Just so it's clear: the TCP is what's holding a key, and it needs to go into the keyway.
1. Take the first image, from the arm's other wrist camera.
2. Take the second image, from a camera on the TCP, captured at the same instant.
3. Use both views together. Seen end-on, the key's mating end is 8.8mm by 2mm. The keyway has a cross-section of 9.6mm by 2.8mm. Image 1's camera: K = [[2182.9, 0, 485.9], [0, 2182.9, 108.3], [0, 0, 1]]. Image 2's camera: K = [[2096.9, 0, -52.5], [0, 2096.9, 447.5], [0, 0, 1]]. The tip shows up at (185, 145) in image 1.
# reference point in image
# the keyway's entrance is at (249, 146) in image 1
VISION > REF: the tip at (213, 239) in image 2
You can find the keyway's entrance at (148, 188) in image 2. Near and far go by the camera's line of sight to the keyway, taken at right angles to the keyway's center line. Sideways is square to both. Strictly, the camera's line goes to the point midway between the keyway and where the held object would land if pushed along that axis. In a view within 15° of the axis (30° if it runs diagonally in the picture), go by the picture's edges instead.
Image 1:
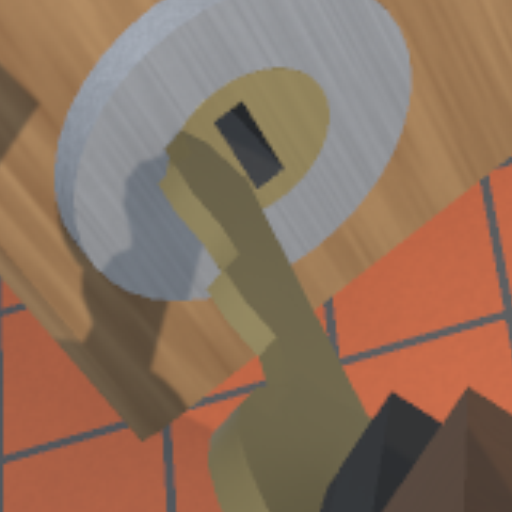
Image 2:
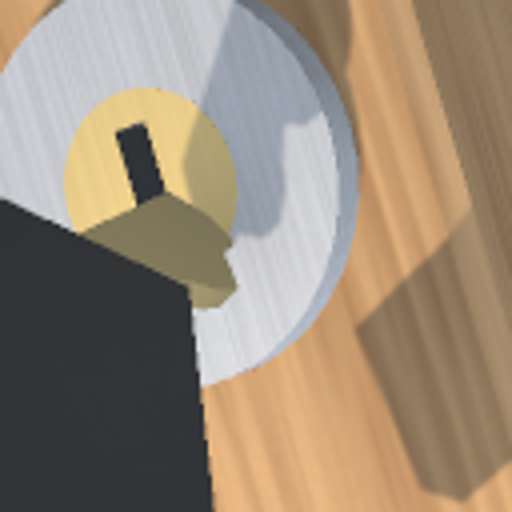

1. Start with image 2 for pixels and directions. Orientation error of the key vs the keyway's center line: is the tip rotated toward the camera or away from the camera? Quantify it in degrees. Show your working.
Tip at (213, 239)
10 mm back along its center line: (170, 262)
If it were straight, that would be at (144, 258)
The difference has a component of 22.9 px toward the camera
At about 12.45 px/mm, that's 22.9 / 12.45 = 1.8 mm
Its rear end leans asin(1.8 / 10) = 10° that way, so its tip points away from the camera
Answer: Away, 10 degrees
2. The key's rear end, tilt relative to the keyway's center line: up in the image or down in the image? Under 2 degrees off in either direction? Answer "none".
Down
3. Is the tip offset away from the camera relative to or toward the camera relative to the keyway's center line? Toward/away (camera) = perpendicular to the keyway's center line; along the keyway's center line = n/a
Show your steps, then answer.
Image 2: tip at (213, 239), keyway at (148, 188)
Image 1: tip at (185, 145), keyway at (249, 146)
Let g be the gap along the axis, d the offset away from image 2's camera, and s the offset downward in image 2
s ≈ 4.8 mm
In image 2 it looks -3.8 mm out along the axis: 0.51 g + 0.86 d - 0.03 s = -3.8
In image 1 it looks -3.3 mm out along the axis: 0.75 g + 0.12 d - 0.66 s = -3.3
Solving: g = 0.6 mm, d = -4.6 mm
Answer: Toward
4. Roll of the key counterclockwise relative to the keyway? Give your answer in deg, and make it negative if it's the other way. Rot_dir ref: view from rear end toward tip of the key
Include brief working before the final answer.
Across its tip, its midline runs from (201, 225) to (225, 252)
Matched to the keyway, that would run from (207, 222) to (219, 256)
So it's rolled about 25° counterclockwise
Answer: 25
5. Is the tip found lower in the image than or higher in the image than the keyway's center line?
Lower
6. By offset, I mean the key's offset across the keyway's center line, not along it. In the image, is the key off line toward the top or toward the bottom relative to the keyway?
Toward the bottom
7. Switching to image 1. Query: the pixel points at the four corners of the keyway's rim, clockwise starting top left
(213, 121), (241, 100), (284, 169), (257, 190)
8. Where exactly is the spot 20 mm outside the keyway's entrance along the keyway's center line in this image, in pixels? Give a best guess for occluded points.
(384, 296)
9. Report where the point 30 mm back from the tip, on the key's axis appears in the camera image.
(316, 413)
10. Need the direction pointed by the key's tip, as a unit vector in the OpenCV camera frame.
[-0.39, -0.60, 0.70]
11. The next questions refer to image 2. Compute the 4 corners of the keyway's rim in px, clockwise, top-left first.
(114, 131), (145, 120), (183, 244), (152, 255)
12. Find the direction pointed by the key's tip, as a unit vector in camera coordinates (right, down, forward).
[0.41, -0.25, 0.88]
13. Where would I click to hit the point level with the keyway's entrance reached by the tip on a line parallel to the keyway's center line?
(216, 238)
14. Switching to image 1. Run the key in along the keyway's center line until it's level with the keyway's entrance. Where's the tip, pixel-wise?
(182, 142)
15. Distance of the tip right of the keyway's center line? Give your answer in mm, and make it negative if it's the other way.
-3.7
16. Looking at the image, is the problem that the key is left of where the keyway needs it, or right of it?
It's left of it.
